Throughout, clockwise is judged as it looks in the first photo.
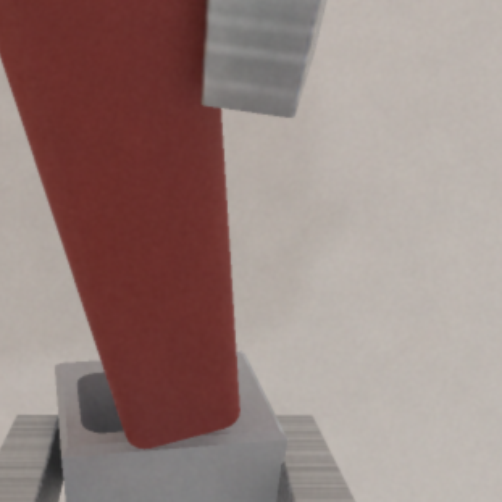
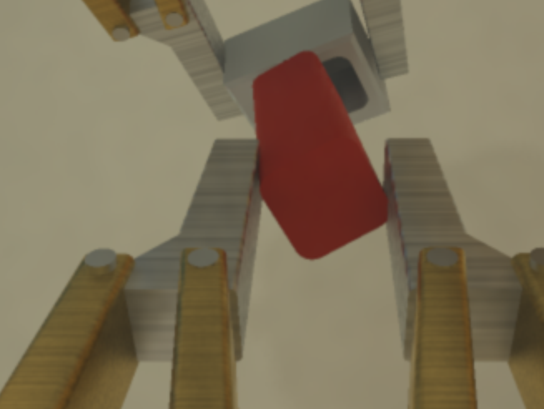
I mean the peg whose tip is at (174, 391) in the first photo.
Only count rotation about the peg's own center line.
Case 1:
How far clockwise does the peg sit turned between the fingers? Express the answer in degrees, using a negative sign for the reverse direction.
-28
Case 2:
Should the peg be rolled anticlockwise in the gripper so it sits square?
No
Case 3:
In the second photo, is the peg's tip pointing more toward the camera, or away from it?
Away
